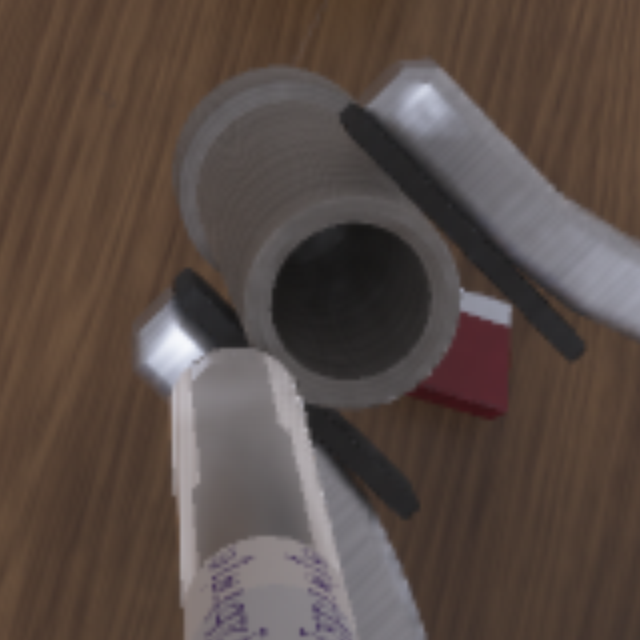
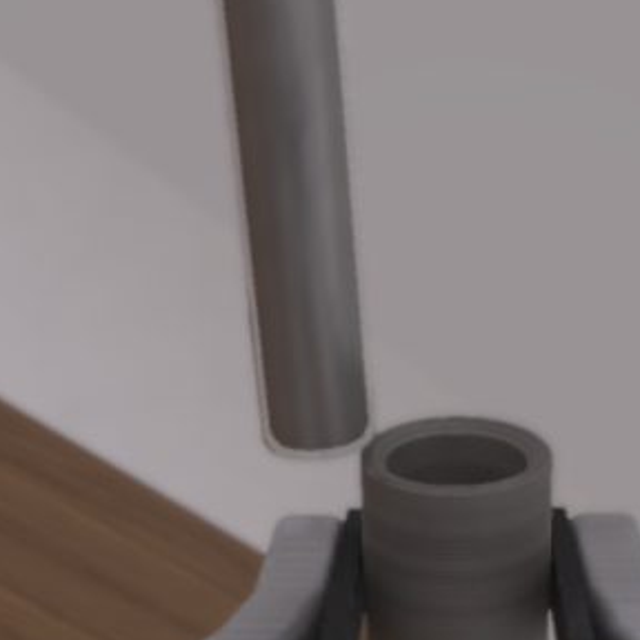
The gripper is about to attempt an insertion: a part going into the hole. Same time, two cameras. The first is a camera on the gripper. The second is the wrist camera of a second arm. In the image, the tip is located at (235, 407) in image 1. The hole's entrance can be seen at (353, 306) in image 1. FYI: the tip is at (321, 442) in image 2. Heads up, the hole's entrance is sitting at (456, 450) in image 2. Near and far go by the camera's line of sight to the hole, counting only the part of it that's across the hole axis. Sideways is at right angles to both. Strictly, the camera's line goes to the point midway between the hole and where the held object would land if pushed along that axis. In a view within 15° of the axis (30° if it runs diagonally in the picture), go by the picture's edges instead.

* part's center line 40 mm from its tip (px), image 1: (264, 596)
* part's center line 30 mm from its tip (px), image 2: (290, 121)
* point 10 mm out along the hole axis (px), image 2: (455, 350)
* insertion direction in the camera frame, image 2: [0.00, 0.93, 0.37]
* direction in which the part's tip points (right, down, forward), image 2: [0.05, 0.94, 0.33]
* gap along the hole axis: 0 mm
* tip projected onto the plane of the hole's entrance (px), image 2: (321, 446)
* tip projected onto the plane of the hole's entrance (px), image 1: (234, 405)

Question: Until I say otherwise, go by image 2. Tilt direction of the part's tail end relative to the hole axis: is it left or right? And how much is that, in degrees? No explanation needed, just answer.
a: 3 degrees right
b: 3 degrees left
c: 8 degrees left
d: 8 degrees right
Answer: b

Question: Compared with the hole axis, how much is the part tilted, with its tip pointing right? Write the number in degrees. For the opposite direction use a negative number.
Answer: 3

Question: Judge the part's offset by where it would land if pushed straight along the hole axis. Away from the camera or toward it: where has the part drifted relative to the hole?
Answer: Away from it

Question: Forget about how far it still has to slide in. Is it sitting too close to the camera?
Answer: No

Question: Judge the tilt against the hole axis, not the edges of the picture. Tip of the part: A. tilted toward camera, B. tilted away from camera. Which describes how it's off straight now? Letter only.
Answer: A

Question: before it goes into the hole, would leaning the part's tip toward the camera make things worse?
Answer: yes
